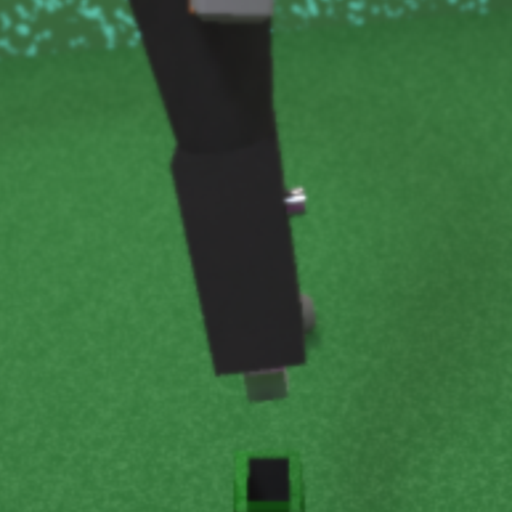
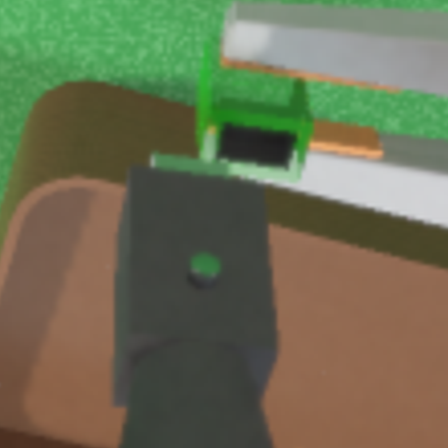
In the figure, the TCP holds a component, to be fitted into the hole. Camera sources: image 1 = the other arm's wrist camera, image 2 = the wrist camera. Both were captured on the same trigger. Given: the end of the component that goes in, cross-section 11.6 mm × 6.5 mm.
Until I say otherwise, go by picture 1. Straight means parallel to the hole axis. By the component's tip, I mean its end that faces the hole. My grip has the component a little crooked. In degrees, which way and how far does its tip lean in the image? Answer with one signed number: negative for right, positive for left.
-8°
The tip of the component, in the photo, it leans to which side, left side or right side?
right
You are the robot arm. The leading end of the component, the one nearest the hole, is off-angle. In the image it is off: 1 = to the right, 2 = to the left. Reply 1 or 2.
1
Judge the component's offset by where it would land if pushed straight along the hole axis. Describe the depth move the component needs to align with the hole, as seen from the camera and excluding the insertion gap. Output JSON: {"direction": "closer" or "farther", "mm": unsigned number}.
{"direction": "closer", "mm": 11.1}
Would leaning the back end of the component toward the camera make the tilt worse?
Yes
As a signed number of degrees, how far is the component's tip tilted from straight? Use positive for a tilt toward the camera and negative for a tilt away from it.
-2°
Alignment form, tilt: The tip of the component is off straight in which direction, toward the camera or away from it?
The tip is off straight by 2° away from the camera.
